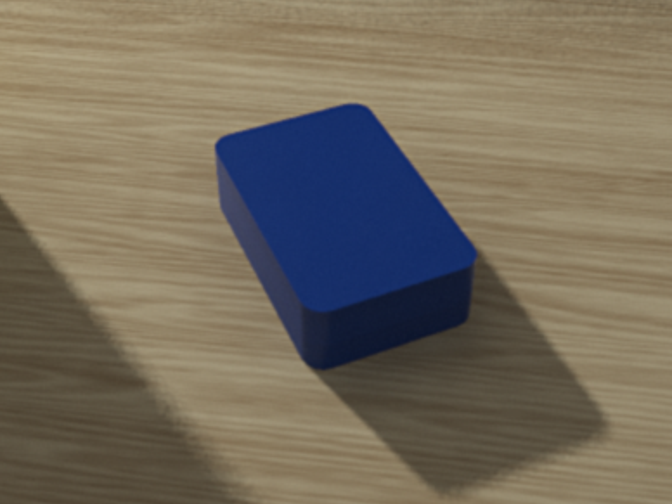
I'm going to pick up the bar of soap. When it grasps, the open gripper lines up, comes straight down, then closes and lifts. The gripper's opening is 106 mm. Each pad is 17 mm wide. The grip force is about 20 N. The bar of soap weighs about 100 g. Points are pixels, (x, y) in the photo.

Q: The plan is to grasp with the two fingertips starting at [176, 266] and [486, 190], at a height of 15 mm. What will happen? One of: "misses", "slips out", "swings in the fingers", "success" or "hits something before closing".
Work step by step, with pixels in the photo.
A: Way in: clear.
The fingers overlap it by 11 mm from their tips.
Width at the pads: 57 mm
Once gripped, the pads press on it head-on.
Weight: about 100 g
Center of mass: [338, 226], 2 mm horizontally from the middle of where it's gripped
The pads can hold that.
Answer: success
